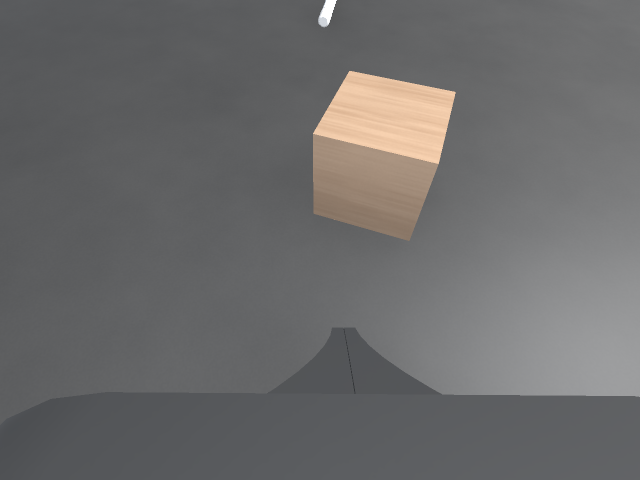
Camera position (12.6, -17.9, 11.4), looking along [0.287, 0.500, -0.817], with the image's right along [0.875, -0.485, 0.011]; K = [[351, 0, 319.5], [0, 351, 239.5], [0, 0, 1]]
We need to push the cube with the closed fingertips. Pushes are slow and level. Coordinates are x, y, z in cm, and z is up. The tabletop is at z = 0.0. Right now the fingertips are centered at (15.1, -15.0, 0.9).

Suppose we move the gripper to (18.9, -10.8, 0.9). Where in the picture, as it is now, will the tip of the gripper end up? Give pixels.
(369, 202)

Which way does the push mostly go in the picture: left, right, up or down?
up

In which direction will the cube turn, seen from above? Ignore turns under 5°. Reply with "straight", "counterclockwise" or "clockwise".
straight
